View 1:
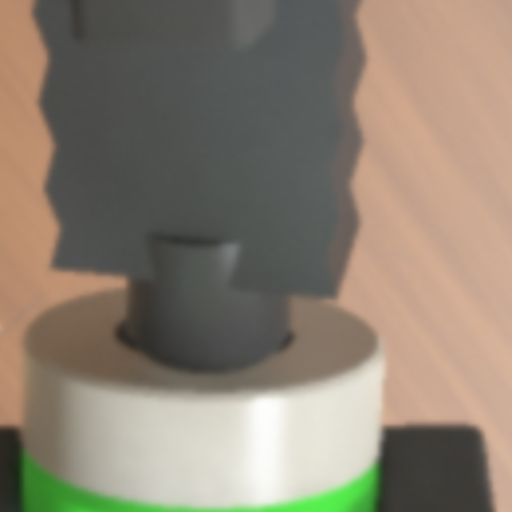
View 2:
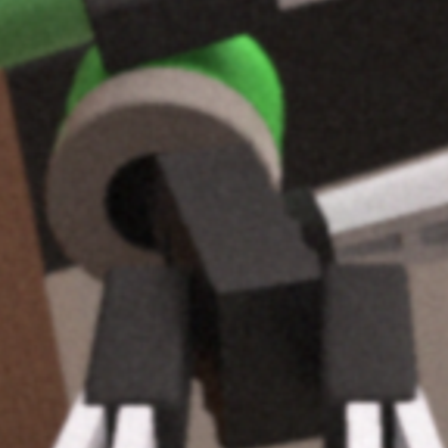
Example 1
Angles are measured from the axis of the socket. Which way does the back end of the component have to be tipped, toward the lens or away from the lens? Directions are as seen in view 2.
Away from the lens

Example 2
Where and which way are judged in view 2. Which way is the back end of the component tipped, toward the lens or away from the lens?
Toward the lens

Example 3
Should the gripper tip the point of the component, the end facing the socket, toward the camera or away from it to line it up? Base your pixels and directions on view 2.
Toward the camera

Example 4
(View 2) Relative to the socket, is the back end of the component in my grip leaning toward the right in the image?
Yes

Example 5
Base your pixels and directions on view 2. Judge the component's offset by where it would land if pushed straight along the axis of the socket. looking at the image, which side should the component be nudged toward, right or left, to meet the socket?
left

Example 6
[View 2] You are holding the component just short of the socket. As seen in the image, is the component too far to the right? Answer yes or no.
Yes

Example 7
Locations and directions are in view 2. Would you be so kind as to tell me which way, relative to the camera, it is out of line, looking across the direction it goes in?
Toward the camera

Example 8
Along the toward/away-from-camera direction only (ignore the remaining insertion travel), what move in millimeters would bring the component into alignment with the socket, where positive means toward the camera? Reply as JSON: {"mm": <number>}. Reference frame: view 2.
{"mm": -1.7}

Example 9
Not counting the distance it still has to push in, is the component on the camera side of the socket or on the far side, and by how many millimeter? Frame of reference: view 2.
On the camera side, 1.7 mm.
